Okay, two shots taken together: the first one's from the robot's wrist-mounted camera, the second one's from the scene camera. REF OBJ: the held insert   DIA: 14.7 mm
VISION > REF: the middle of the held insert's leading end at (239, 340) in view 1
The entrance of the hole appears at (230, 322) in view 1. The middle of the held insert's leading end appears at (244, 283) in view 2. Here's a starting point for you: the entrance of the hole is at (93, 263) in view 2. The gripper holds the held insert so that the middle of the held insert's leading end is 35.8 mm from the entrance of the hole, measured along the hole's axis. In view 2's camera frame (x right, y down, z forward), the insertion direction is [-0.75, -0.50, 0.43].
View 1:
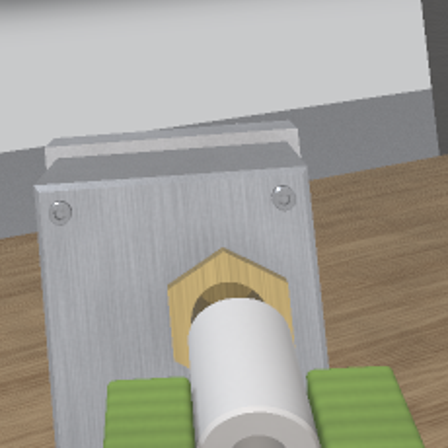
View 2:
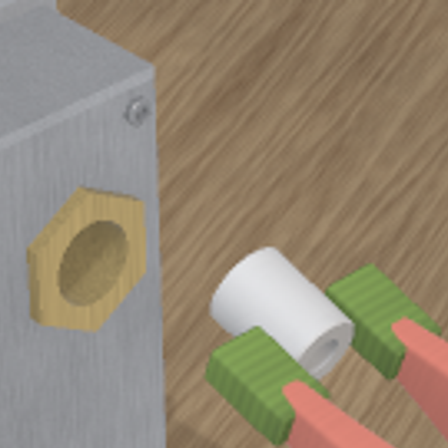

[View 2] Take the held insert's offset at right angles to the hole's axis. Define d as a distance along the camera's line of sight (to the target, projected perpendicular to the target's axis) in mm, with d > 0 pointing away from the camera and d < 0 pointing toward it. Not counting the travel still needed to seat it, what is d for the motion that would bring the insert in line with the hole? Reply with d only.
9.3
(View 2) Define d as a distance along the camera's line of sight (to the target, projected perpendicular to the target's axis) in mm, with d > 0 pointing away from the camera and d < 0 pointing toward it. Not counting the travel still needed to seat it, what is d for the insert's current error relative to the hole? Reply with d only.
-9.3
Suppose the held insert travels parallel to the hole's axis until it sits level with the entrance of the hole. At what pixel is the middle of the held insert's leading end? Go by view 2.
(89, 193)
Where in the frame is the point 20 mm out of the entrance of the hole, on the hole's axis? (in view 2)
(177, 313)
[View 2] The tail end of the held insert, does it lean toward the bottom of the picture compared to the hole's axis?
yes
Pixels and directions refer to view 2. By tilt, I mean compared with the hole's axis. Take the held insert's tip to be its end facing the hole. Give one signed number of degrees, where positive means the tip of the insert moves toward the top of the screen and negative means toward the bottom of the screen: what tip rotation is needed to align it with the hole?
-13
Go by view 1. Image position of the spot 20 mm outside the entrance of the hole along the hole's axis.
(239, 377)
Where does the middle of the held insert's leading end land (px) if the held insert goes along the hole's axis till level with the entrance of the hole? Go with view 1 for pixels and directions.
(223, 252)
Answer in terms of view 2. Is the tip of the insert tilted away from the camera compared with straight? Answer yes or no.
no
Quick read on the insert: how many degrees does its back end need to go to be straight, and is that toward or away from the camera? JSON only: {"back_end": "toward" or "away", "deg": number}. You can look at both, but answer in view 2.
{"back_end": "toward", "deg": 14}
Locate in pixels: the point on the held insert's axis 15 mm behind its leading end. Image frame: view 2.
(309, 345)
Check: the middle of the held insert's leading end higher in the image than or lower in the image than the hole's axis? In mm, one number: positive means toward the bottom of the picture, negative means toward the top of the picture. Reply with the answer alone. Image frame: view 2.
-9.6
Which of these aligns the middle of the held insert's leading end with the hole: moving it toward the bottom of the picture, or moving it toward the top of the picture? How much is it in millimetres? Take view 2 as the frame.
down, 9.6 mm
